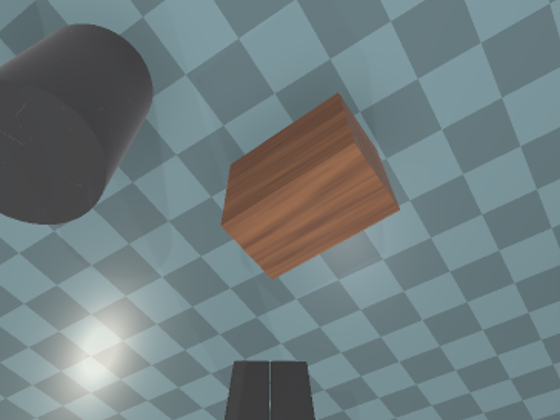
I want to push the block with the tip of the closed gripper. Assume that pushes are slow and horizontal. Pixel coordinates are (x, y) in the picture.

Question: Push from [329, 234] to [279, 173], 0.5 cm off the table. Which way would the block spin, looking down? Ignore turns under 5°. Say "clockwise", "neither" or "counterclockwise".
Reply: clockwise
